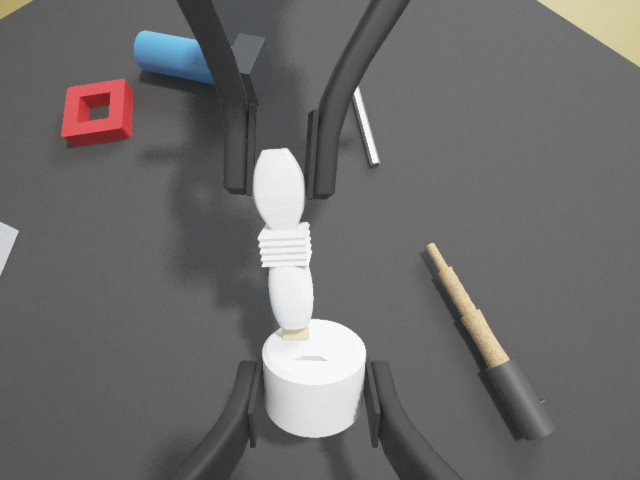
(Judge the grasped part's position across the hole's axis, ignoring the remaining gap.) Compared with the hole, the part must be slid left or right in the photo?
Right

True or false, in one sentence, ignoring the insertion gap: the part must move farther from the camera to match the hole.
False, it must not move farther from the camera.

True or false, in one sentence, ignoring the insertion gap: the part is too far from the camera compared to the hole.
True, it is too far from the camera.

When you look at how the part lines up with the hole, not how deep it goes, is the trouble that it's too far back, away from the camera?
Yes

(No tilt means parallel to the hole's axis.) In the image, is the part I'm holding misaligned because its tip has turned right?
Yes
